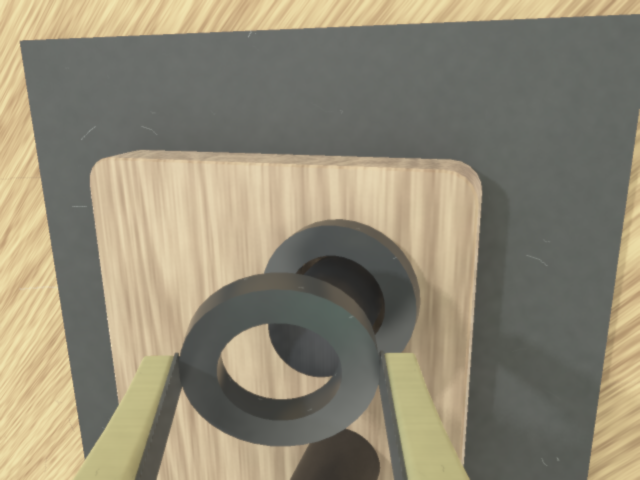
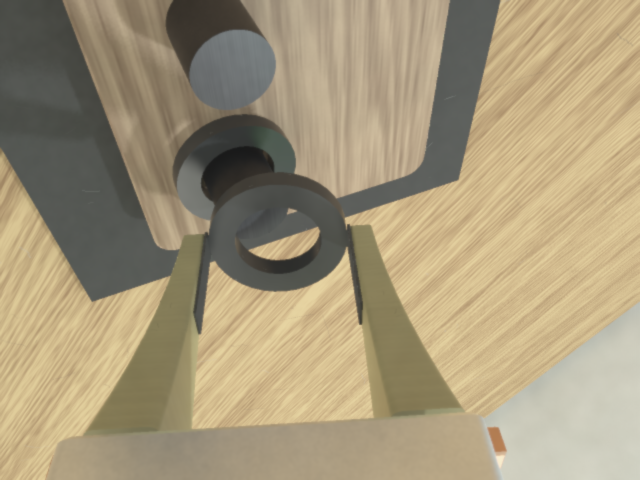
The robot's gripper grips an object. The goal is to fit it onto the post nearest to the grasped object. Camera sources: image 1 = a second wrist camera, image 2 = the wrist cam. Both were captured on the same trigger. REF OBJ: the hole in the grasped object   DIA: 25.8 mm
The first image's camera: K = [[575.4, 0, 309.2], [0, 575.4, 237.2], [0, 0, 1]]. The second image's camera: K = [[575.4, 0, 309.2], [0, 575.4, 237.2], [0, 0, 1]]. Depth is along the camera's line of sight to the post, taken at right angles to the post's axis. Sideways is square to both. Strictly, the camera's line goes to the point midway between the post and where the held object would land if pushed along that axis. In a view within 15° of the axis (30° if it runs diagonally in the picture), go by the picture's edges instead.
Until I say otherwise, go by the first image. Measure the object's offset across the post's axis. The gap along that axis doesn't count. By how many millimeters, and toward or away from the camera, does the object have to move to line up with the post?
3.2 mm toward the camera.
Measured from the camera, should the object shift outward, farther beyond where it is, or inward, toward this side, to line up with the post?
Inward
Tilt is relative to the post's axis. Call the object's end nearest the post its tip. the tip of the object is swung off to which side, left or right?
left
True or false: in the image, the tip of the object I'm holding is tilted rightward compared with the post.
False
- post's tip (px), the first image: [312, 334]
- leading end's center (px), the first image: [280, 353]
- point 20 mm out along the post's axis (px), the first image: [280, 377]
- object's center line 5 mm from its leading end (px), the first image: [279, 369]
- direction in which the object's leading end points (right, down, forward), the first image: [0.00, -0.46, 0.89]
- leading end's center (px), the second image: [278, 228]
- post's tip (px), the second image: [256, 214]
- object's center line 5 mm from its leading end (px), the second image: [278, 238]
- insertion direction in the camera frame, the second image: [-0.38, -0.71, 0.60]
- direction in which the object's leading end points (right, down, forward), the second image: [-0.05, -0.64, 0.77]
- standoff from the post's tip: 9.1 mm
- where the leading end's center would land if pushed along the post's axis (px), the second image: [268, 208]
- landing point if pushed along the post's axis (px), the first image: [295, 335]
